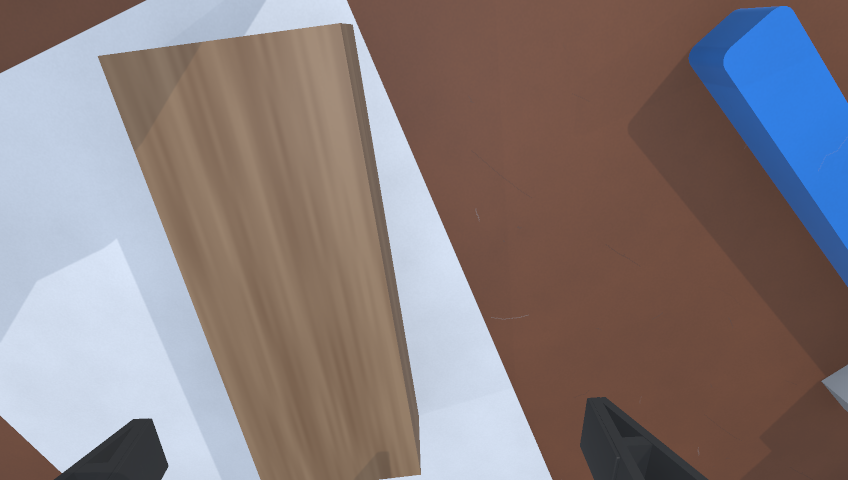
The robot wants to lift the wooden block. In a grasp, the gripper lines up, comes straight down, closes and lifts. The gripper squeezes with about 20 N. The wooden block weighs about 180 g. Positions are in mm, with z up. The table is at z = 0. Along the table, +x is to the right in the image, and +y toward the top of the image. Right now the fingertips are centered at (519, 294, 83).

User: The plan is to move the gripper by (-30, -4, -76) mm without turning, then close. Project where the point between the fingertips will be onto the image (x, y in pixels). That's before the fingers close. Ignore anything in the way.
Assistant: (306, 280)

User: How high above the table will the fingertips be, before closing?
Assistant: 7 mm

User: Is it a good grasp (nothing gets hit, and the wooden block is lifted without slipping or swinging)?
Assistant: Yes

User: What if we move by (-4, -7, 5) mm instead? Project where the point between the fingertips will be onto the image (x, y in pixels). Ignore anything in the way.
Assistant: (354, 476)

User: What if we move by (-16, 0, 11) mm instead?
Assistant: (291, 478)

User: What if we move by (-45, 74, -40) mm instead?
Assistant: (172, 60)

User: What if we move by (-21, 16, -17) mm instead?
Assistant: (284, 329)
